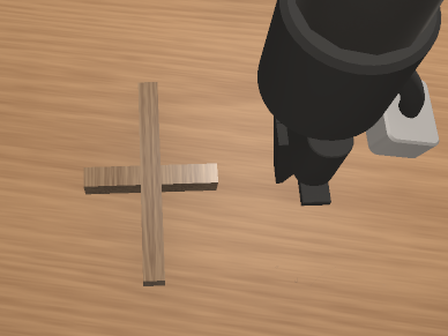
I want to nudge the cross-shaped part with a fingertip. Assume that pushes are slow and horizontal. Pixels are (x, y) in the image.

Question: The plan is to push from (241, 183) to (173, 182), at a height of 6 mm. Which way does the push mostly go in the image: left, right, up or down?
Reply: left

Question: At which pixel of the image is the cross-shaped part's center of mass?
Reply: (150, 179)

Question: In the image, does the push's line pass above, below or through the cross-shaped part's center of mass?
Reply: Through it

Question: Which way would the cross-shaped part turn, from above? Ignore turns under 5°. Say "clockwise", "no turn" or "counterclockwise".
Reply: no turn
